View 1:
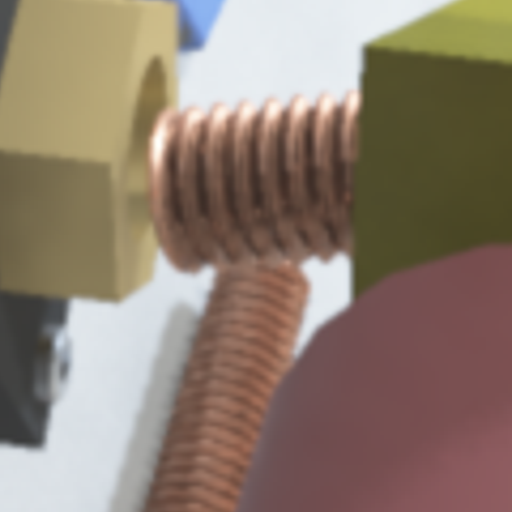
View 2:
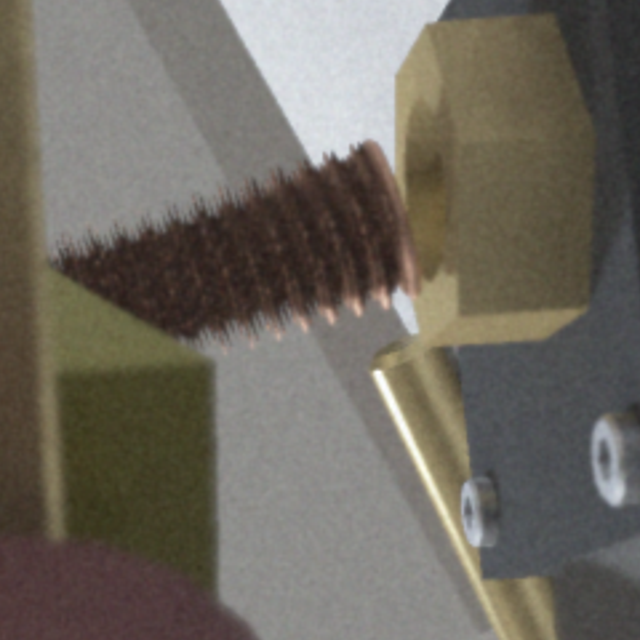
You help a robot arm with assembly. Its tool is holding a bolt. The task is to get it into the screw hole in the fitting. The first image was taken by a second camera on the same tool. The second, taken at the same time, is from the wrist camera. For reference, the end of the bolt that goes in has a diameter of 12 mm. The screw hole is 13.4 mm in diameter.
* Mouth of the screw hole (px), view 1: (147, 148)
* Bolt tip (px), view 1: (172, 192)
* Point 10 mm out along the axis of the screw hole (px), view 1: (283, 163)
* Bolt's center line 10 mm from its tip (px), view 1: (309, 179)
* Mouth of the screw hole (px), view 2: (424, 189)
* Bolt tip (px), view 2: (397, 216)
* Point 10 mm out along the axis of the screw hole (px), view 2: (284, 199)
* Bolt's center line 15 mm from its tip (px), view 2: (188, 279)
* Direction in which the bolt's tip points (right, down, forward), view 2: [0.95, -0.29, -0.12]
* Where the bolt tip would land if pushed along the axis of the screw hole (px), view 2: (440, 213)
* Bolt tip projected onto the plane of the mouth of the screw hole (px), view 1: (131, 187)

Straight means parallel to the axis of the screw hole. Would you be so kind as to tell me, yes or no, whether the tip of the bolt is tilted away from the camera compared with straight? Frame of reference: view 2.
No

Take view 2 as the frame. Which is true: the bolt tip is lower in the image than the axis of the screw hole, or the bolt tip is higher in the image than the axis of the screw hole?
Lower

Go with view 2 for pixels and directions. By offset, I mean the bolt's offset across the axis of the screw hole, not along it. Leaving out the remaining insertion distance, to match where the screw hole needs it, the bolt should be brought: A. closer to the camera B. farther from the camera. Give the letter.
B

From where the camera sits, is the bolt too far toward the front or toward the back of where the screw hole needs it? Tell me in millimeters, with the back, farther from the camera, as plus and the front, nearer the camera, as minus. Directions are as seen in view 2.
-5 mm

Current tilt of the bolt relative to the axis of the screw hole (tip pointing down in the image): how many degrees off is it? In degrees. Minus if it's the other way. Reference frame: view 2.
-13.1

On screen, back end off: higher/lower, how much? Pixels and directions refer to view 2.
Lower, 13.1°
